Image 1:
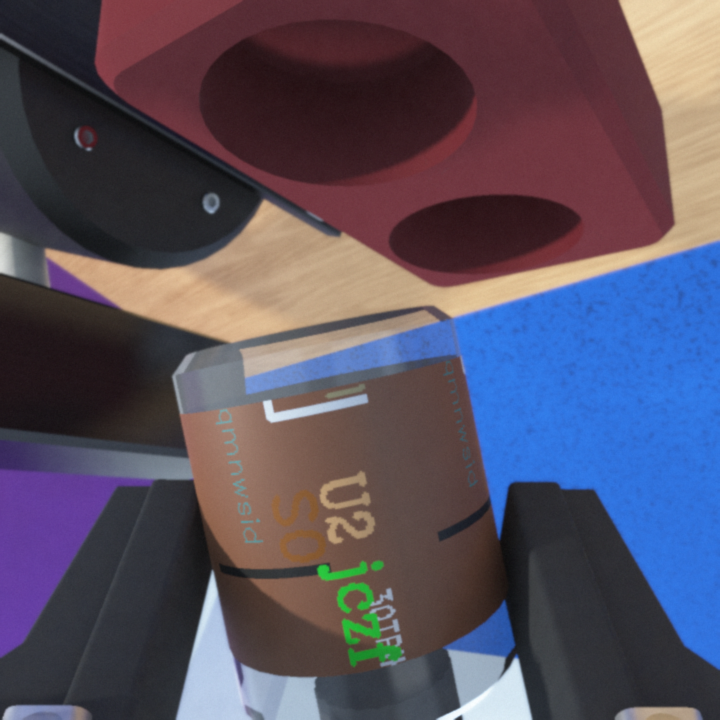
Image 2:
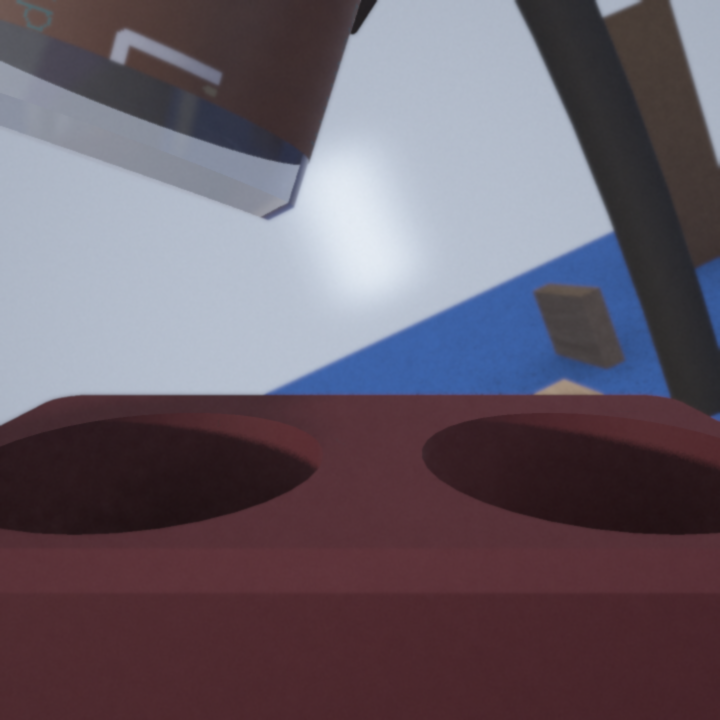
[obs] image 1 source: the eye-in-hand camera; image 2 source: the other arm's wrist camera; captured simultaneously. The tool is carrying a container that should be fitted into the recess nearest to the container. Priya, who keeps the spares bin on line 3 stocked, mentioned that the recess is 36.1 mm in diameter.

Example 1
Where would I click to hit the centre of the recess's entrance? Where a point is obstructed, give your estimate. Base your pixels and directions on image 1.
(338, 119)
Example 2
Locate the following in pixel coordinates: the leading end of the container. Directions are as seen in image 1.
(312, 331)
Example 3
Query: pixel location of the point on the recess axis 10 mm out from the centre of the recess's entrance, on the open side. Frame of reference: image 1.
(337, 188)
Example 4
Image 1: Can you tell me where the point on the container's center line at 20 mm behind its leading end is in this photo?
(345, 490)
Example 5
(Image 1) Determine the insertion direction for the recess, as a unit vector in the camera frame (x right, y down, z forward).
[0.01, -0.97, 0.24]
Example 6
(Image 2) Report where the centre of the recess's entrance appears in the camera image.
(149, 458)
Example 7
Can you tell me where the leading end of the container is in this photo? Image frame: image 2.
(108, 165)
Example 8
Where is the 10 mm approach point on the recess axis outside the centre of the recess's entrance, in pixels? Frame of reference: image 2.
(143, 363)
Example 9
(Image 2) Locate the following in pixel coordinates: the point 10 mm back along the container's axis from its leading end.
(138, 56)
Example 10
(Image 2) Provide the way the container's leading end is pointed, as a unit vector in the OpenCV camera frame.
[-0.32, 0.94, 0.14]
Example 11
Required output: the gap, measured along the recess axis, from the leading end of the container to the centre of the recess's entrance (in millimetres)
29.0
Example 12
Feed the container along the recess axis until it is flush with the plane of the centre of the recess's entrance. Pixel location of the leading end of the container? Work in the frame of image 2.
(129, 466)
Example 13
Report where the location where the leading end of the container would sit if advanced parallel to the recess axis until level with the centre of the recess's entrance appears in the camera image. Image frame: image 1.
(317, 121)
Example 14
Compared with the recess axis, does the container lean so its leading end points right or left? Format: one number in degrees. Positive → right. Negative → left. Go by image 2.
-18
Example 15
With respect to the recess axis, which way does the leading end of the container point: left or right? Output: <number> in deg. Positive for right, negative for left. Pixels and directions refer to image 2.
-18
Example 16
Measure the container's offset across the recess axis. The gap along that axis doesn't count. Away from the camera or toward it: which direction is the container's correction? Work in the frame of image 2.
Away from the camera.
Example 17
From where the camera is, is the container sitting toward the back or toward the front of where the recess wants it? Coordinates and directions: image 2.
front
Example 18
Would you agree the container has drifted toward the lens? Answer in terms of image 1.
No
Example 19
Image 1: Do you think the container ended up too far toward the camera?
No
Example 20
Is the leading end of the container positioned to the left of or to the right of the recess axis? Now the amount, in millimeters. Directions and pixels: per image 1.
2.8 mm left
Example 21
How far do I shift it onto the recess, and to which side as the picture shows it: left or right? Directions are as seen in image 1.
2.8 mm to the right
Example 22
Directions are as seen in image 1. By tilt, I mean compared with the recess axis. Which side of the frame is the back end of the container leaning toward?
Right
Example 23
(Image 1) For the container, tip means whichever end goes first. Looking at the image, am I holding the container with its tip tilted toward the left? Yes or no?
Yes
